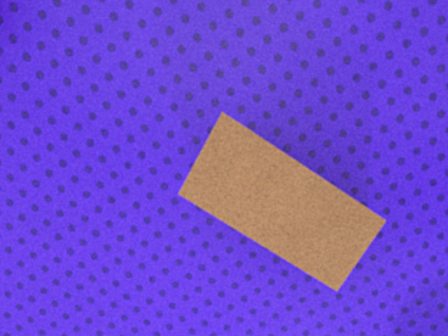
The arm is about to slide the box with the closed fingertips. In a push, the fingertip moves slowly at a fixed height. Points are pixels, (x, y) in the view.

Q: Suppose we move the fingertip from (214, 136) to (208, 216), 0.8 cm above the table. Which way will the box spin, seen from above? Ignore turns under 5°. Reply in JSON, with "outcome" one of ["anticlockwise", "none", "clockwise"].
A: {"outcome": "anticlockwise"}
